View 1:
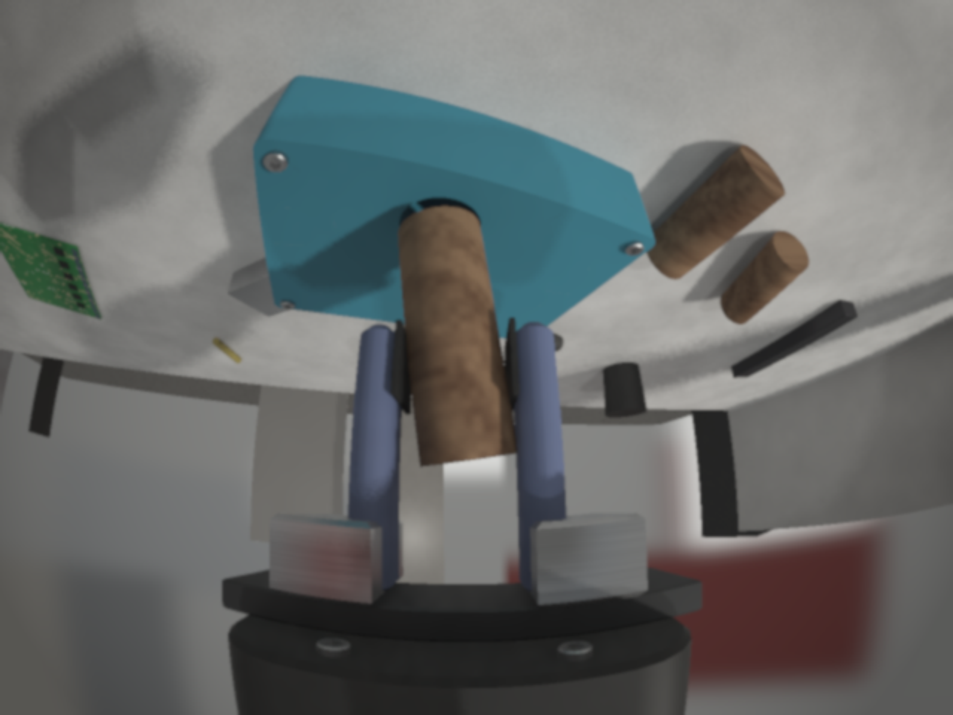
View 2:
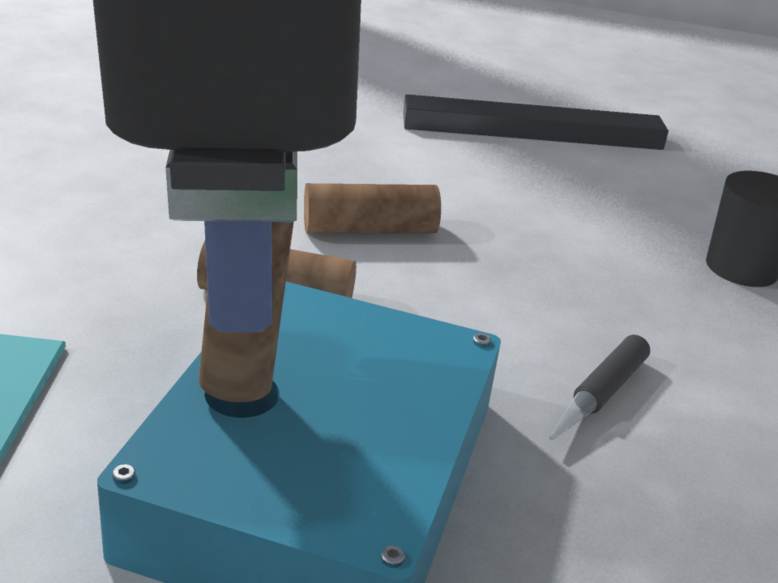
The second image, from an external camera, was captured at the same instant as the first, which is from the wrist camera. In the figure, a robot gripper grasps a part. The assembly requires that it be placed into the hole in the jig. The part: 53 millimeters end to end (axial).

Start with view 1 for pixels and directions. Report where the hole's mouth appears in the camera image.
(439, 225)
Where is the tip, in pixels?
(439, 231)
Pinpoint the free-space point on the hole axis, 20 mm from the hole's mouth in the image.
(437, 294)
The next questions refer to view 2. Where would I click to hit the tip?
(235, 382)
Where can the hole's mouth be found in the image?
(242, 393)
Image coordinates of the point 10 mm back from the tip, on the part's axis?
(239, 350)
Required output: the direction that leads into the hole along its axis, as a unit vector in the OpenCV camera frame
[-0.10, 0.83, 0.54]
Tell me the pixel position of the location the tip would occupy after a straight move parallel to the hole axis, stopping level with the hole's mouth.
(235, 393)
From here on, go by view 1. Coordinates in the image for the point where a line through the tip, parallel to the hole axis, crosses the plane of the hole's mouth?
(439, 220)
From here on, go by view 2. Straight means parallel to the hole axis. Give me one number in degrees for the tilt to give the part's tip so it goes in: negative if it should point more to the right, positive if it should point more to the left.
-5°
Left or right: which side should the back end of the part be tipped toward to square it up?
Left
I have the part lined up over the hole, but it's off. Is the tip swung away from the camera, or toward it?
Toward the camera.
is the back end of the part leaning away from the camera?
yes
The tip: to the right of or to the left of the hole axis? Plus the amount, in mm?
1.8 mm left
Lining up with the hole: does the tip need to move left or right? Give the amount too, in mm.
1.8 mm right
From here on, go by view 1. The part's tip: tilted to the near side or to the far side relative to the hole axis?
Near side
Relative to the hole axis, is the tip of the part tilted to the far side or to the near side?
Near side
